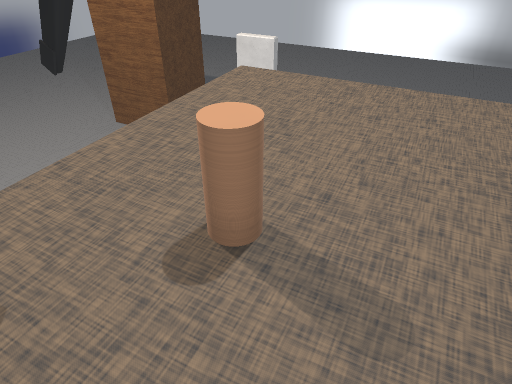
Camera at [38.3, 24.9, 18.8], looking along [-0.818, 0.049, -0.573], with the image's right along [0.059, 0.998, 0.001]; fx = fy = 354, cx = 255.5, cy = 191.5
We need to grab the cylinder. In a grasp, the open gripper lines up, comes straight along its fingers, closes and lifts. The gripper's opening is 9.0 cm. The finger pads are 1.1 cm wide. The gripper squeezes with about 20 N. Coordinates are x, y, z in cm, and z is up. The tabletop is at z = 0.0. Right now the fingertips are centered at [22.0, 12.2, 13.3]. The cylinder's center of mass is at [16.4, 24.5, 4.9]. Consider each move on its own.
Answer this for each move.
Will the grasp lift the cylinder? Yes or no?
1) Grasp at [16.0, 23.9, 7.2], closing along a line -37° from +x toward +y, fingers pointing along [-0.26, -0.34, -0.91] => Yes
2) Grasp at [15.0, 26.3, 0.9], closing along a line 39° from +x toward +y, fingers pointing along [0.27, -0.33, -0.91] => No
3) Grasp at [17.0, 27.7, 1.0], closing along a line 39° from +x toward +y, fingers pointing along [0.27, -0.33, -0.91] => No
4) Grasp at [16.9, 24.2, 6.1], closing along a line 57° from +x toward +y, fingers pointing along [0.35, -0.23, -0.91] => Yes
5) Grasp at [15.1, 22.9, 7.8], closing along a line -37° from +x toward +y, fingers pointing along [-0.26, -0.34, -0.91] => Yes
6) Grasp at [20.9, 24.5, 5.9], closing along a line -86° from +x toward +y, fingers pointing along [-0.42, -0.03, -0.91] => No
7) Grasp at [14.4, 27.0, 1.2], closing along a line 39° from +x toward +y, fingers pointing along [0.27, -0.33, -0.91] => No
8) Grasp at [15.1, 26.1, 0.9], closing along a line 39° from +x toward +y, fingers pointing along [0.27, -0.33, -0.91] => No
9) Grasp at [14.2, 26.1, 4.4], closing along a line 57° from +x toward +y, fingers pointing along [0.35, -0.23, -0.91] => No
